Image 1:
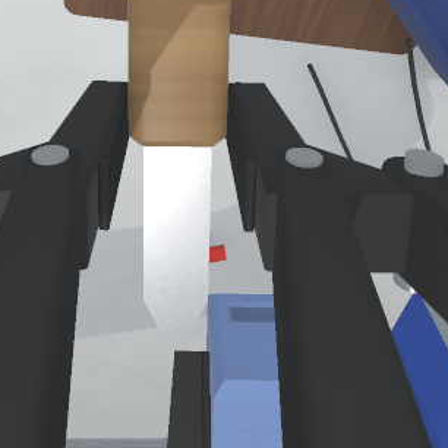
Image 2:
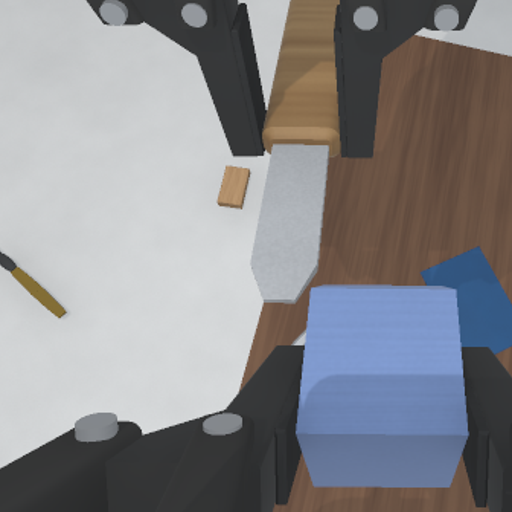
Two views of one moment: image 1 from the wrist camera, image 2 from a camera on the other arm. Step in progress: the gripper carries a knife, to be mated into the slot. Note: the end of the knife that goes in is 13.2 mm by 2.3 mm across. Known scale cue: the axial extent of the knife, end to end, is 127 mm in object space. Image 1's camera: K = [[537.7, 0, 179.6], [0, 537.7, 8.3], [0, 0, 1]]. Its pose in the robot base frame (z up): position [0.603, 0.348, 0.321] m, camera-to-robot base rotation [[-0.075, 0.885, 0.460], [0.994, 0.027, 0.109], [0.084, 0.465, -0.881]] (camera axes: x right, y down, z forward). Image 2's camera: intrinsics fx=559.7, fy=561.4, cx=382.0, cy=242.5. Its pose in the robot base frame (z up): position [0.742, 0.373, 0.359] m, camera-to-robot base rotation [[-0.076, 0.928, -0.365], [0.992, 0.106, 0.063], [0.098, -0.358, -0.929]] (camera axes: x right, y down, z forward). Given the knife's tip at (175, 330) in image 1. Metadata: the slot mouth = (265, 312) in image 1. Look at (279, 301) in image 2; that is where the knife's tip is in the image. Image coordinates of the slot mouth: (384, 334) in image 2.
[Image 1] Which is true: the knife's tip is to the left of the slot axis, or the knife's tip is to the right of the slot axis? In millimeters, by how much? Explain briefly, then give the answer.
Tip at (175, 330), slot at (265, 312)
Gap along the axis ≈ 2.3 mm
Pushed straight in, it lands at (175, 340)
Its miss has a component of 89.6 px to the left
Scale that way ≈ 4.62 px/mm
Offset = 89.6 / 4.62 = 19.4 mm
Final answer: Left, 19.4 mm
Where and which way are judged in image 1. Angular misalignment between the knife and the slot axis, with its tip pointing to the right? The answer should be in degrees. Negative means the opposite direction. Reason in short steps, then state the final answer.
Tip at (175, 330)
50 mm back along its center line: (177, 104)
If it were straight, that would be at (177, 104)
The difference has a component of 0.0 px to the left
At about 5.2 px/mm, that's 0.0 / 5.2 = 0.0 mm
Its back end leans asin(0.0 / 50) = 0° that way
Final answer: 0
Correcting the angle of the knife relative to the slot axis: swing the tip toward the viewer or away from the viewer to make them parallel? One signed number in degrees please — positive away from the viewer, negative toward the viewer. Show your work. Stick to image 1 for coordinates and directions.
If it were straight, the knife would be seen about 48° from end-on
It's seen about 48° from end-on
Its back end leans 48 - 48 = 0°
Final answer: 0
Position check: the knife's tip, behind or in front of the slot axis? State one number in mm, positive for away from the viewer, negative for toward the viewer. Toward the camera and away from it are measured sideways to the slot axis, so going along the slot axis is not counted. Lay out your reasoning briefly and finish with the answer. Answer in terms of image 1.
Image 1: tip at (175, 330), slot at (265, 312)
Image 2: tip at (279, 301), slot at (384, 334)
Let g be the gap along the axis, d the offset away from image 1's camera, and s the offset to the right in image 1
s ≈ -19.4 mm
In image 1 it looks -5.9 mm out along the axis: 0.77 g + 0.64 d + 0.06 s = -5.9
In image 2 it looks 6.1 mm out along the axis: 0.88 g - 0.48 d + 0.04 s = 6.1
Solving: g = 2.3 mm, d = -10.1 mm
Final answer: -10.1
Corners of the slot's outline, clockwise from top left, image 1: (230, 304), (298, 305), (302, 320), (232, 319)
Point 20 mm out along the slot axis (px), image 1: (269, 231)
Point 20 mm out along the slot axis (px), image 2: (385, 254)
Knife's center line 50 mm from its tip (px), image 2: (304, 127)
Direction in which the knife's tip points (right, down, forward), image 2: [-0.01, 0.79, -0.62]
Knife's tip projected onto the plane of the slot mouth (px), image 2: (277, 311)
